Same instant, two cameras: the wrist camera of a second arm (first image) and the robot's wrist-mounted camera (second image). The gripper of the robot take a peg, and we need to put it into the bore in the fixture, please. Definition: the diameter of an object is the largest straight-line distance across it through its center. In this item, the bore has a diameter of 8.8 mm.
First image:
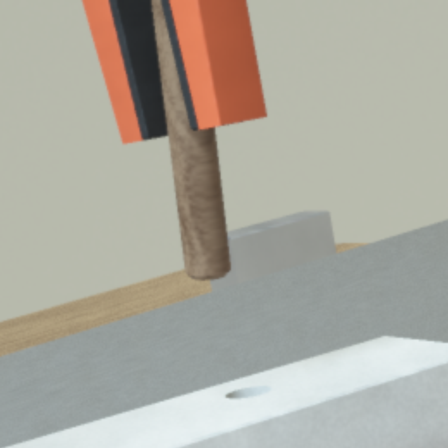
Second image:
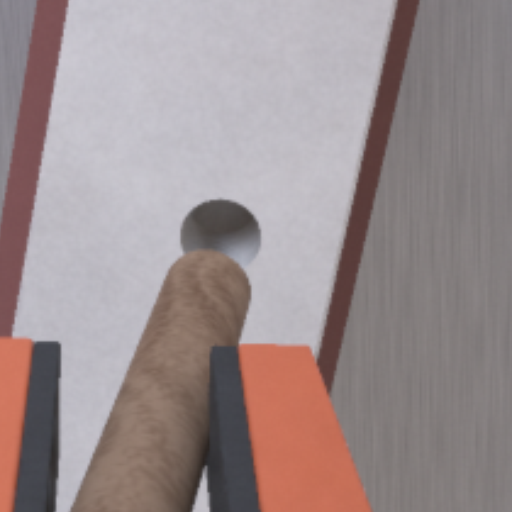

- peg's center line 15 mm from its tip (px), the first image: [199, 193]
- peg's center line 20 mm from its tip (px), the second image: [175, 385]
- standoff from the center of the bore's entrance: 23 mm
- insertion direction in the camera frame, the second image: [0.09, -0.25, 0.96]
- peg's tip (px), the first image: [209, 276]
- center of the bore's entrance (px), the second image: [220, 237]
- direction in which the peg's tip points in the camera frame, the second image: [0.20, -0.24, 0.95]
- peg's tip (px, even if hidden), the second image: [209, 286]
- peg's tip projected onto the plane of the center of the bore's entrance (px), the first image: [232, 399]
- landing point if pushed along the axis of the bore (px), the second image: [215, 196]
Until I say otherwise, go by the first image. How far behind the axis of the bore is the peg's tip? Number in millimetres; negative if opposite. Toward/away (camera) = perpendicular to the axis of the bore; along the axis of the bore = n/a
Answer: -3
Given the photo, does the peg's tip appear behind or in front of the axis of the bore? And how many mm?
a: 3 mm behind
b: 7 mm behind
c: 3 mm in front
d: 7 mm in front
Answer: c
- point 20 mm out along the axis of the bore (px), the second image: [215, 318]
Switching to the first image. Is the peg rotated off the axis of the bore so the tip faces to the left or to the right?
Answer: left
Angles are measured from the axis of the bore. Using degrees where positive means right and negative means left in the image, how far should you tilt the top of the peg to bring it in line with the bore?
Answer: -4°
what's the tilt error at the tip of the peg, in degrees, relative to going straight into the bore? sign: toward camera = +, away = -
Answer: -5°
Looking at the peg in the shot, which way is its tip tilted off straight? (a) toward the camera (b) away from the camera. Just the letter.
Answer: b
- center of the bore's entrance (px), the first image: [248, 392]
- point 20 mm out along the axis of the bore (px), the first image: [229, 287]
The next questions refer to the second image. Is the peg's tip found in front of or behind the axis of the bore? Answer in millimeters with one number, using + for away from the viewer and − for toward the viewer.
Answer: -5
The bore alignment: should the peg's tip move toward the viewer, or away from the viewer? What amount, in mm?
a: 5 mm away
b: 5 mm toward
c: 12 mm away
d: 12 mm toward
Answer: a
